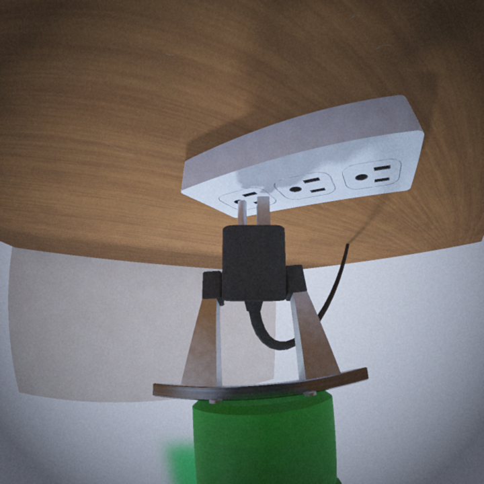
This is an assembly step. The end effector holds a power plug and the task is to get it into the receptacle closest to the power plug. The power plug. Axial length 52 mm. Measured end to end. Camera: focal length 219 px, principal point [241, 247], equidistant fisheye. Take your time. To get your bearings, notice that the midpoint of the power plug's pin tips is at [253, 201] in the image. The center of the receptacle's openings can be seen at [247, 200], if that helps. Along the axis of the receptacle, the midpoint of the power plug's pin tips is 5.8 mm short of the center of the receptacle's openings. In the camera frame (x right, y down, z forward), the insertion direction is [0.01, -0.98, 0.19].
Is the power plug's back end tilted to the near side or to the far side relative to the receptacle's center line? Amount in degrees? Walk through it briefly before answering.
If it were straight, the power plug would be seen about 67° from end-on
It's seen about 69° from end-on
Its back end leans 69 - 67 = 2° to the far side, so its leading end points to the near side
So: 2° to the far side
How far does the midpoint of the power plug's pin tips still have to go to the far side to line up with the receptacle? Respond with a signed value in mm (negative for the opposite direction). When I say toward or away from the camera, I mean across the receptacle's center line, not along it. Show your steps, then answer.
Leading end at [253, 201], receptacle at [247, 200]
Gap along the axis ≈ 5.8 mm
Pushed straight in, it lands at [253, 191]
Its miss has a component of 8.6 px to the near side
Scale that way ≈ 0.71 px/mm
Offset = 8.6 / 0.71 = 12.1 mm
So: 12.1
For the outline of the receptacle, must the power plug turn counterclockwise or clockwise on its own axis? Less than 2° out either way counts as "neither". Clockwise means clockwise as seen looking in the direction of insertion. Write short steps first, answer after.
Across its leading end, its midline runs from [237, 201] to [268, 201]
Matched to the receptacle, that would run from [240, 203] to [266, 198]
So it's rolled about 31° clockwise
So: Counterclockwise
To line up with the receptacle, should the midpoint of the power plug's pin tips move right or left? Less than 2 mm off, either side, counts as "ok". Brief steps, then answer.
Leading end at [253, 201], receptacle at [247, 200]
Gap along the axis ≈ 5.8 mm
Pushed straight in, it lands at [253, 191]
Its miss has a component of 5.2 px right
Scale that way ≈ 1.74 px/mm
Offset = 5.2 / 1.74 = 3.0 mm
So: Left
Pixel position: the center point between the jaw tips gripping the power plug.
[252, 273]
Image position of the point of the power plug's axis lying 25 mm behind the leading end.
[253, 246]
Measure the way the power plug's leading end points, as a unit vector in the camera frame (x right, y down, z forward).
[0.00, -0.99, 0.15]
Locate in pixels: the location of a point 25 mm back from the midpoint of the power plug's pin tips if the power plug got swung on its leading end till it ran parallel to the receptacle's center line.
[253, 246]
